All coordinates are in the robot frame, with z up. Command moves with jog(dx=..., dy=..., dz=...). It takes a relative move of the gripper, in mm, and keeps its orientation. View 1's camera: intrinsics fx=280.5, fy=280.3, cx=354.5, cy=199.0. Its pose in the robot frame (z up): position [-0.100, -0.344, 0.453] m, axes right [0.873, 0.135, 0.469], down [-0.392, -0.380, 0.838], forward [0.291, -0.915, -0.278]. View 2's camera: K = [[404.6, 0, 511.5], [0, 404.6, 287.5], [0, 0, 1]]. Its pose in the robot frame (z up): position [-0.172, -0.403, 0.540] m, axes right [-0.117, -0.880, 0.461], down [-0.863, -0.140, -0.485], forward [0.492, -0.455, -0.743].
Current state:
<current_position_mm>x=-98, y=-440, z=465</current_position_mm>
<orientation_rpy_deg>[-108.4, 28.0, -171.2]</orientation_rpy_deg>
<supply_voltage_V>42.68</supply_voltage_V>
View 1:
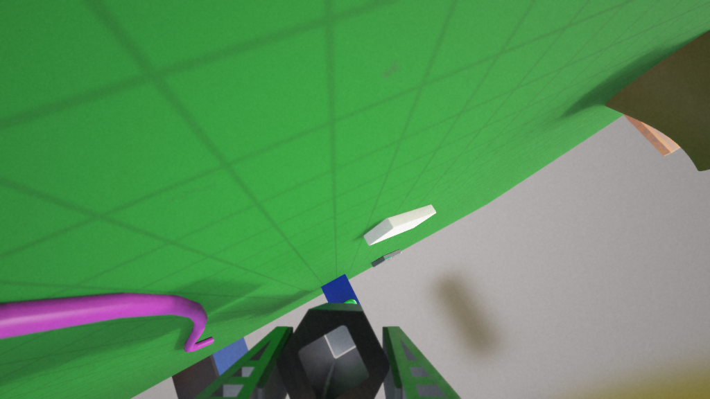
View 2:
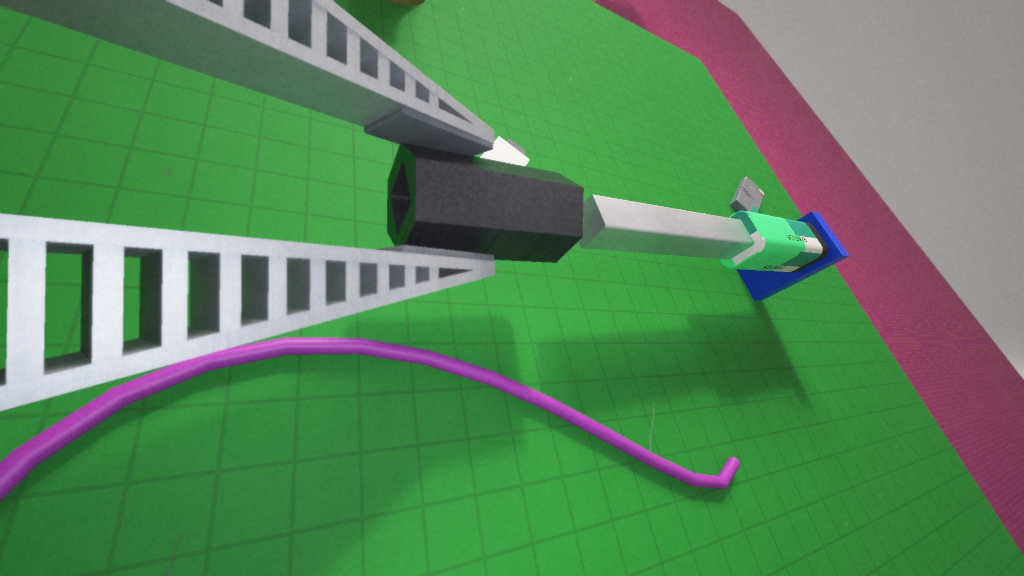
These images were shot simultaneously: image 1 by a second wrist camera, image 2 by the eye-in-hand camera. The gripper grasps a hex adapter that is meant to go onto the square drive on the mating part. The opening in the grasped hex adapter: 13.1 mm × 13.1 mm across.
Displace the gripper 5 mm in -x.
jog(dx=-5, dy=0, dz=0)

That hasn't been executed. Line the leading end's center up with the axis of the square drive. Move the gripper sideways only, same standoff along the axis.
jog(dx=-1, dy=0, dz=1)
